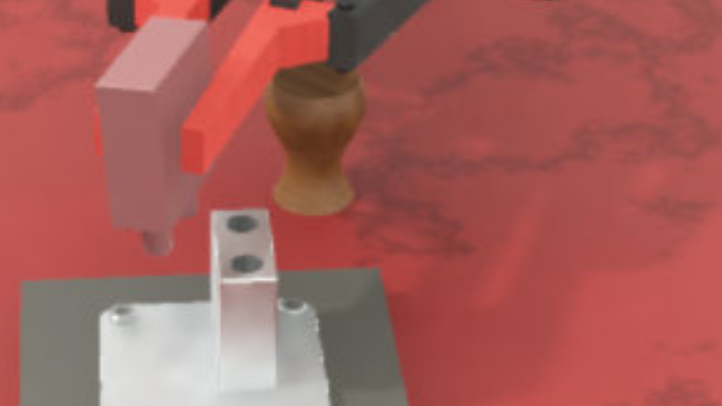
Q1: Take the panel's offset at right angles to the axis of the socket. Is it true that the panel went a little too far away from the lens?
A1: No

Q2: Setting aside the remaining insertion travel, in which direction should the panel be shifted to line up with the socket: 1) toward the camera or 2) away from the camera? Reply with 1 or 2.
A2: 2

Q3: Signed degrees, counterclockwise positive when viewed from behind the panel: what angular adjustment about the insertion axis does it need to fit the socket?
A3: +22

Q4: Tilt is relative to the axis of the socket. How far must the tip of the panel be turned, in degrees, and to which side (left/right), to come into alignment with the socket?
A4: 5 degrees, left

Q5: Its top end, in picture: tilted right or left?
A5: left

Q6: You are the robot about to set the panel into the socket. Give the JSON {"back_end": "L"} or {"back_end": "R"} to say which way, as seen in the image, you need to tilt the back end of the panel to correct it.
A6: {"back_end": "R"}

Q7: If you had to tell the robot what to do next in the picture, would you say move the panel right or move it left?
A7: I'd say move it right.

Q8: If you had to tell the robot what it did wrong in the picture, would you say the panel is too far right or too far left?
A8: I'd say it's too far left.
